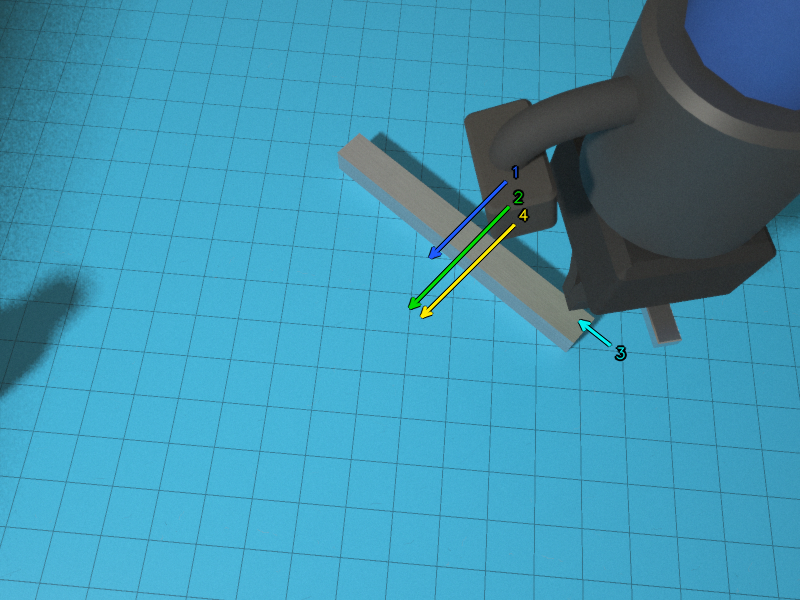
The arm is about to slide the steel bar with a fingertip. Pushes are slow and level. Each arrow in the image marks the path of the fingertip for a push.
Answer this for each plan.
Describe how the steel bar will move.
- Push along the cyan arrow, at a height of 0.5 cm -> It slides along with almost no turn.
